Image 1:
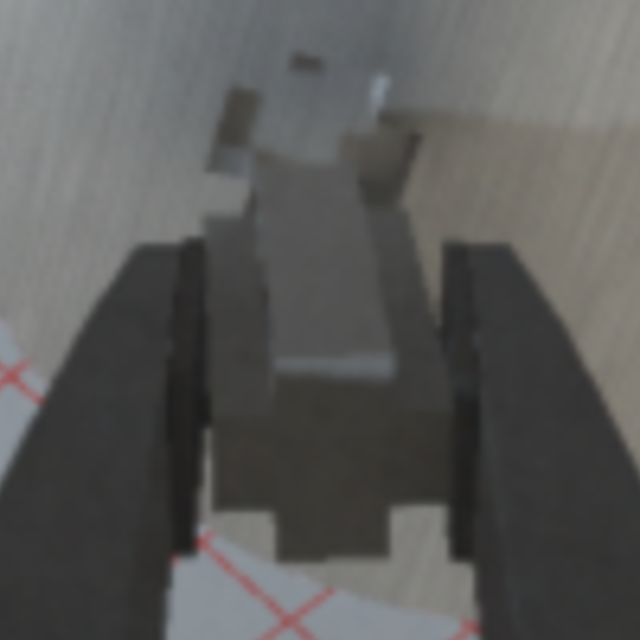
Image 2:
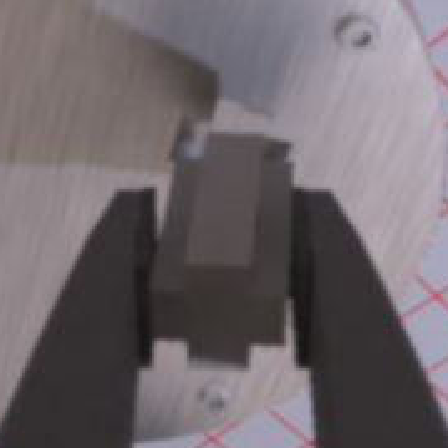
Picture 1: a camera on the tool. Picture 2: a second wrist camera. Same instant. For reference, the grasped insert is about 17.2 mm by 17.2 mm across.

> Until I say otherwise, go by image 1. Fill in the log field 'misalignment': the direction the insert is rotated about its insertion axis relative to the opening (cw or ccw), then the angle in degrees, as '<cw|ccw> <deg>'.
ccw 16
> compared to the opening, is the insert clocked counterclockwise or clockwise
counterclockwise
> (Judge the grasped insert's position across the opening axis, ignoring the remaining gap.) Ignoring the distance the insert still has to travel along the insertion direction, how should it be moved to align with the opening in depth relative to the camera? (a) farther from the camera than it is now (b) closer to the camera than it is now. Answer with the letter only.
b
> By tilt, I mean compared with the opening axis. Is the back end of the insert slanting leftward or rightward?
It slants rightward.
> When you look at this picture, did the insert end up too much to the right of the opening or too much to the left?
left
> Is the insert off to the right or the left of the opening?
It's off to the left.
